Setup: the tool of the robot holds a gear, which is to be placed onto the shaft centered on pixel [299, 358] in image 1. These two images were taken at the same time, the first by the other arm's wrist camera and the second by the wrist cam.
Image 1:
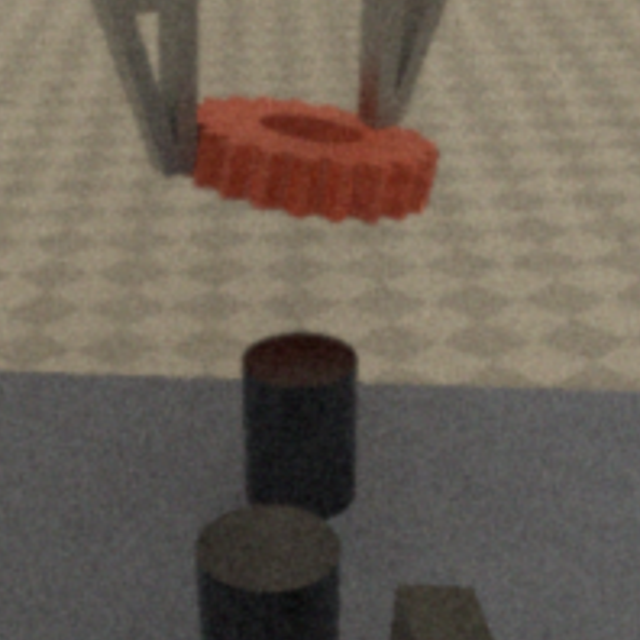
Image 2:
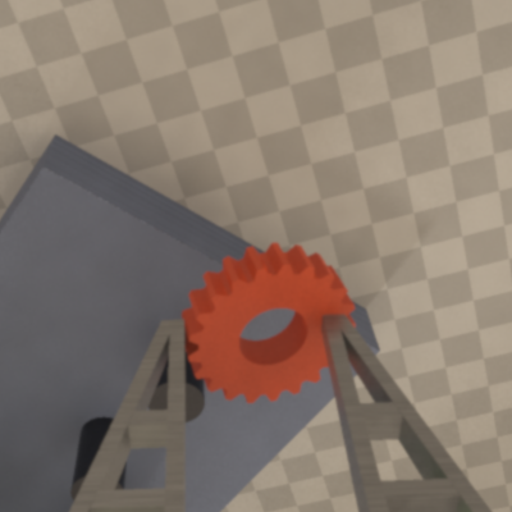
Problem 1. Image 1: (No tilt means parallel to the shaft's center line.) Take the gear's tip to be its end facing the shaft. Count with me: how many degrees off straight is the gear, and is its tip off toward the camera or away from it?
6 degrees, toward the camera.
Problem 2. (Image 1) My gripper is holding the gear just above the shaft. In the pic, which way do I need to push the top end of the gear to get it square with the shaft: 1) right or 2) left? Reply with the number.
2
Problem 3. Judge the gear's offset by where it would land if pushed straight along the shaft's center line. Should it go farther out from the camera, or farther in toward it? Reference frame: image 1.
Farther in toward the camera, 37.9 mm.
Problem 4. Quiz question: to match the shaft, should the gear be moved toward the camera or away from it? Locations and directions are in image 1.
Toward it
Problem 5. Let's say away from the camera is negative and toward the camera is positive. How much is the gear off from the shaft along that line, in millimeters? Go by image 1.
-37.9 mm
